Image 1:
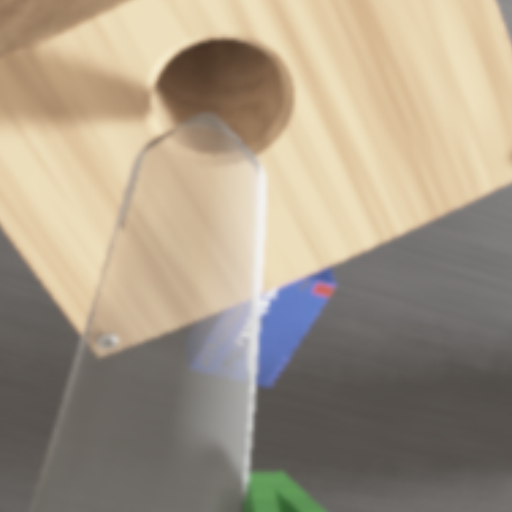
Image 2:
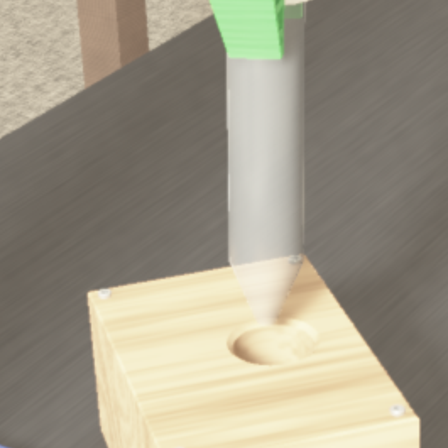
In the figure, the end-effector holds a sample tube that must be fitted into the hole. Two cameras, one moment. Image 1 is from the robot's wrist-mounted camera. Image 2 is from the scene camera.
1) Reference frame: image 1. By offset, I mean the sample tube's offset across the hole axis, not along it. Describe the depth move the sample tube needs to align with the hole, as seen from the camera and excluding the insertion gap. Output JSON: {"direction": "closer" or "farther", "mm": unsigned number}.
{"direction": "closer", "mm": 2.1}
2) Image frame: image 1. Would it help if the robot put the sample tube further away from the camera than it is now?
No
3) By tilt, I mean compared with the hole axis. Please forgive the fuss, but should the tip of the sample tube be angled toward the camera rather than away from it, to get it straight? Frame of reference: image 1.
Yes
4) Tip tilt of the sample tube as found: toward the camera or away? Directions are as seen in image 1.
As found, the tip is tilted 2° away from the camera.
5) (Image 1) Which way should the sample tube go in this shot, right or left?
It should go right.
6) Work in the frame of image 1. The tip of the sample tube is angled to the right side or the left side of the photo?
It is angled to the right side.
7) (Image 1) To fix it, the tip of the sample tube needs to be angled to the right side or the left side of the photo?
It needs to be angled to the left side.
